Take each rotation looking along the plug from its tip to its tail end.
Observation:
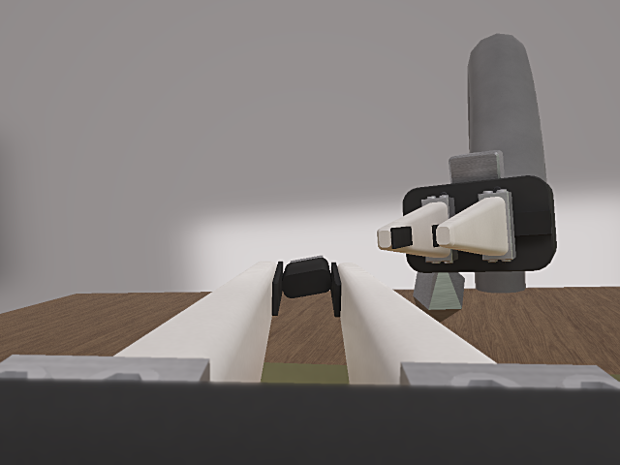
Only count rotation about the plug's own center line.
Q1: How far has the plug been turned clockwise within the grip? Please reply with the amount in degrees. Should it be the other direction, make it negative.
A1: +11

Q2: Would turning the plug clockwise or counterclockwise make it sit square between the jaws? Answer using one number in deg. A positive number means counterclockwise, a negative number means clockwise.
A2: +11
